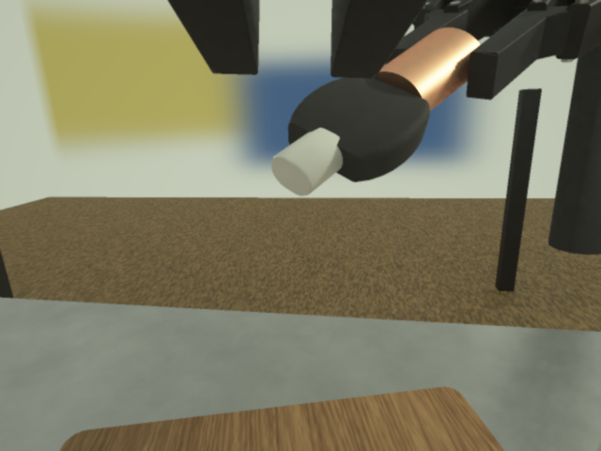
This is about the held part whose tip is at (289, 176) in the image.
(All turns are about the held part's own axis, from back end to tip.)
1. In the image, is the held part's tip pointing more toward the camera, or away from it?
toward
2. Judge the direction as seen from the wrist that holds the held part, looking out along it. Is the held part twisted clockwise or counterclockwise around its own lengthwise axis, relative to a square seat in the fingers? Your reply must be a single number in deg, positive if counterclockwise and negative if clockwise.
15
